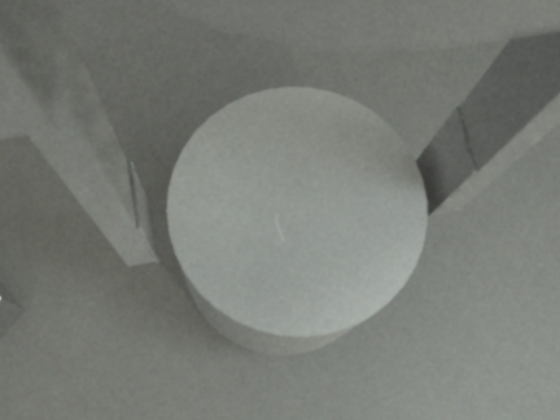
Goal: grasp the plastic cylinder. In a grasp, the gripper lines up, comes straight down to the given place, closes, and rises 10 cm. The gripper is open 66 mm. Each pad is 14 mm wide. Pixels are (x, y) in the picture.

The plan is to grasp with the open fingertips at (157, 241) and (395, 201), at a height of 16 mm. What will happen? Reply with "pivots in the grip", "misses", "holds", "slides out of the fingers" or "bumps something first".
holds
